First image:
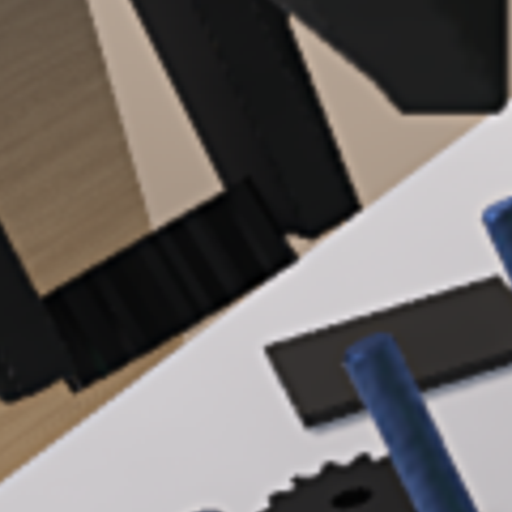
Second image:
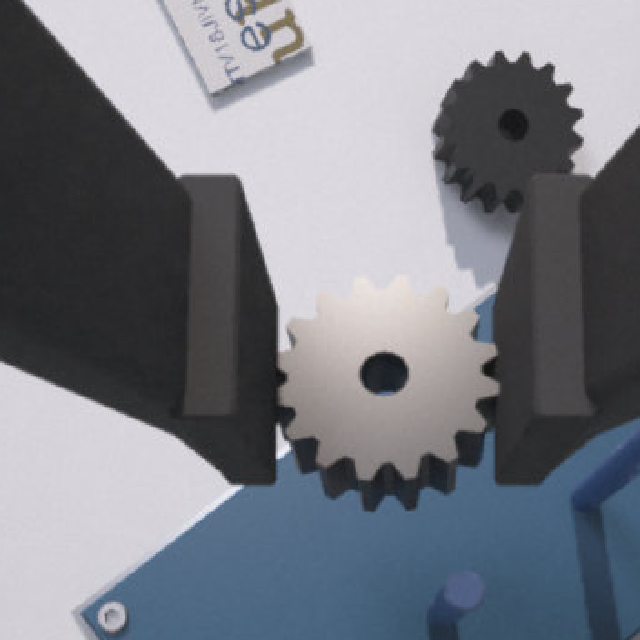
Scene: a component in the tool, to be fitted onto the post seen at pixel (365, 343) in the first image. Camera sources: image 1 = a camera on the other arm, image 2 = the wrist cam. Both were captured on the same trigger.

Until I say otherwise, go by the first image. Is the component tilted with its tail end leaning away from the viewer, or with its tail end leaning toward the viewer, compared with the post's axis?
Away
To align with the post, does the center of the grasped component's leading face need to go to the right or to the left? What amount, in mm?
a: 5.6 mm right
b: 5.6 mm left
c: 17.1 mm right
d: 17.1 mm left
c
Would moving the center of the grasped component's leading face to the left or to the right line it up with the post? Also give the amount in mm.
Right, 17.1 mm
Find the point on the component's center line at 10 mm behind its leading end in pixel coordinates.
(143, 254)
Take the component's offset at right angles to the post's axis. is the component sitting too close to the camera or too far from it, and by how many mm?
too far from the camera, 21.8 mm
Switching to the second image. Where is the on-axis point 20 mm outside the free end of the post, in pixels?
(477, 580)
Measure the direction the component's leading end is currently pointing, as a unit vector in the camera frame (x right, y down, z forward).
[0.03, 0.34, 0.94]
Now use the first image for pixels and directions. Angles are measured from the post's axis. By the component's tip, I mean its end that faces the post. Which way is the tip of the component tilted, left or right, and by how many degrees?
Right, 5 degrees
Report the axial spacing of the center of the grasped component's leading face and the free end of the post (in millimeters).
5.8 mm
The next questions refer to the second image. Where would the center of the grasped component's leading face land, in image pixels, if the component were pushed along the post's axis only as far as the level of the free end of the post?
(387, 422)
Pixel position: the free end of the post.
(465, 591)
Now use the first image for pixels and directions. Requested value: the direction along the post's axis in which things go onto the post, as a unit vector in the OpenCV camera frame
[0.38, 0.88, 0.28]
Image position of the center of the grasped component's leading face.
(187, 326)
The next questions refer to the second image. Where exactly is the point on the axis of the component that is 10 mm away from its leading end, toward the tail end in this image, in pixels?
(384, 379)
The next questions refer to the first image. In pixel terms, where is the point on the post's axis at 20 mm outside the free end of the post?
(288, 186)
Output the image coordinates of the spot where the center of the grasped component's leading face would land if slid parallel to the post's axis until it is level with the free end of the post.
(209, 368)
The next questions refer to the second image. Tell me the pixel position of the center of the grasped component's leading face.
(387, 412)
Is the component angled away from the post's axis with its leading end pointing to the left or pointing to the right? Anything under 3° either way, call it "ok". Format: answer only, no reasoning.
ok
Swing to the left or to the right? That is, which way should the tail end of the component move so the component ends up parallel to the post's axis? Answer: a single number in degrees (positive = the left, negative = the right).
-2
